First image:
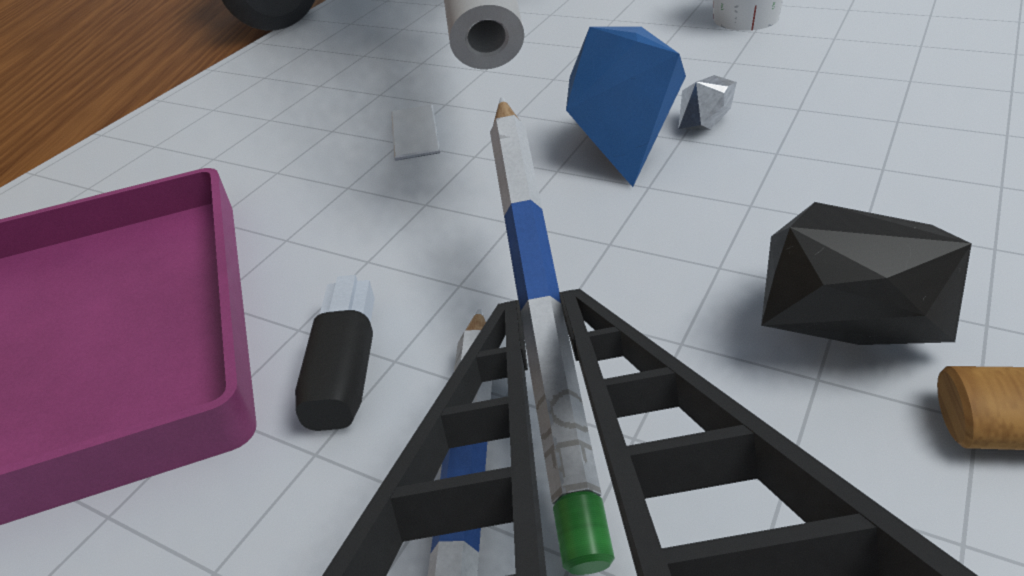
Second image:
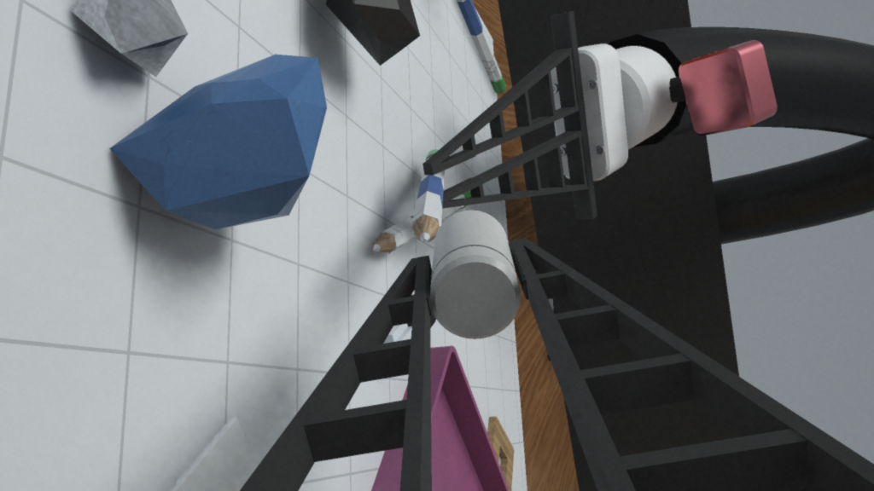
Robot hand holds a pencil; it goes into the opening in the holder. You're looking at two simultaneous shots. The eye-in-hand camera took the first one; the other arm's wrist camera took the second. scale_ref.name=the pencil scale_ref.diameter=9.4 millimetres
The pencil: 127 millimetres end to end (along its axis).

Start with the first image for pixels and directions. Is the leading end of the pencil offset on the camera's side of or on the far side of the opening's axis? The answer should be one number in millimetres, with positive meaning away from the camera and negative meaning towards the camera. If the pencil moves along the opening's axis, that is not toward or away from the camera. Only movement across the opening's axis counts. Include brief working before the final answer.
The first image: leading end at (501, 98), opening at (487, 38)
The second image: leading end at (424, 240), opening at (470, 245)
Let g be the gap along the axis, d the offset away from the first image's camera, and s the offset to the right in the first image
s ≈ 0.9 mm
In the first image it looks 16.1 mm out along the axis: 0.59 g + 0.81 d = 16.1
In the second image it looks -13.2 mm across the axis (right is positive): -1.0 d - 0.09 s = -13.2
Solving: g = 9.3 mm, d = 13.1 mm
Answer: 13.1
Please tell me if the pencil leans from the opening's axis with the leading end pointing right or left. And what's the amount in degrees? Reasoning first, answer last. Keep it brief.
Leading end at (501, 98)
50 mm back along its center line: (527, 237)
If it were straight, that would be at (527, 237)
The difference has a component of 0.0 px left
At about 4.24 px/mm, that's 0.0 / 4.24 = 0.0 mm
Its back end leans asin(0.0 / 50) = 0° that way
Answer: 0°
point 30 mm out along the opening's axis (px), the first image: (500, 113)
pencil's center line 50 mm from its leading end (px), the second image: (430, 198)
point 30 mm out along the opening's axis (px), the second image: (468, 216)
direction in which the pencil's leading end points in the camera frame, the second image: [-0.02, 0.31, -0.95]
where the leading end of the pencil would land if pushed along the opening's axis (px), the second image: (423, 250)
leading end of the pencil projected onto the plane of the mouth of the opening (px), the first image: (497, 76)
